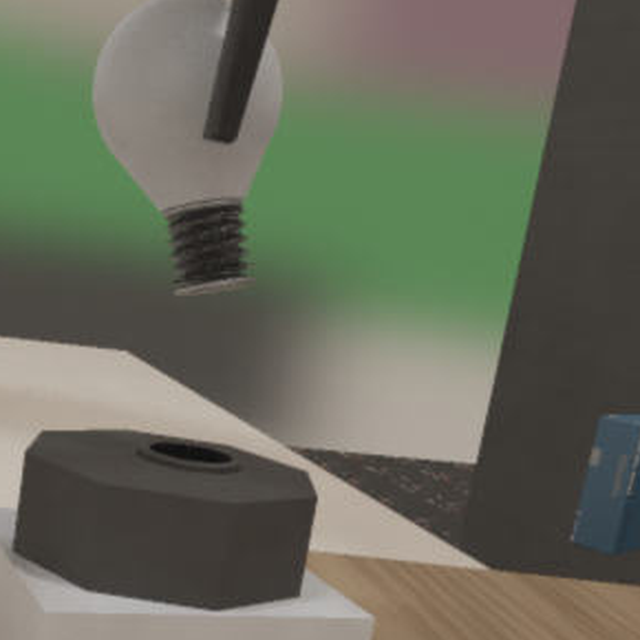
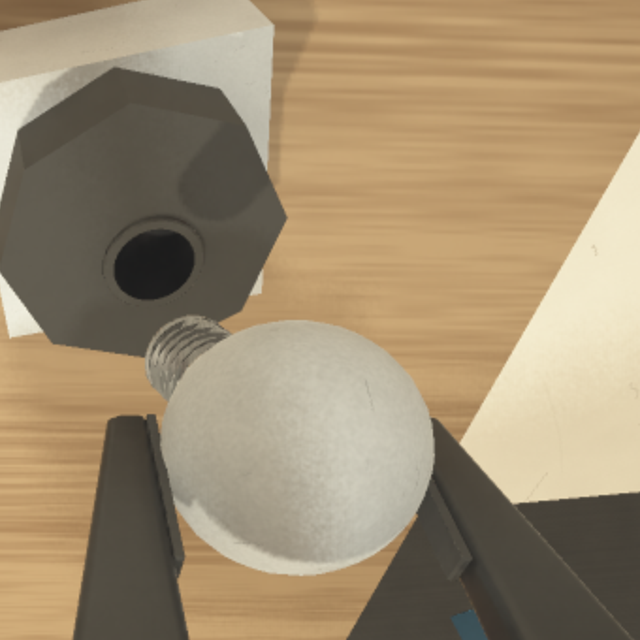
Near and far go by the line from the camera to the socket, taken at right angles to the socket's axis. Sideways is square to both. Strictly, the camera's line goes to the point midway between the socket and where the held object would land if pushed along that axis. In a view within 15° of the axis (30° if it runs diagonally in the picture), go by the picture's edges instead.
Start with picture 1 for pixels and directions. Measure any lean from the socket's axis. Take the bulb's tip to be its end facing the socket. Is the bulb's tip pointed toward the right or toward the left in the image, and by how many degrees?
Toward the right, 17°
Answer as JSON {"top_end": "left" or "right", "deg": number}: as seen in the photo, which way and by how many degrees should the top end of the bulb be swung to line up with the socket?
{"top_end": "right", "deg": 17}
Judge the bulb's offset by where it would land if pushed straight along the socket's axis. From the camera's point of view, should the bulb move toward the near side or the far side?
Toward the far side.
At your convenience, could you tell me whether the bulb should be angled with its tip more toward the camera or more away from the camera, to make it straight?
Away
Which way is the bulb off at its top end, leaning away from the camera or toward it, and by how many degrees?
Away from the camera, 5°
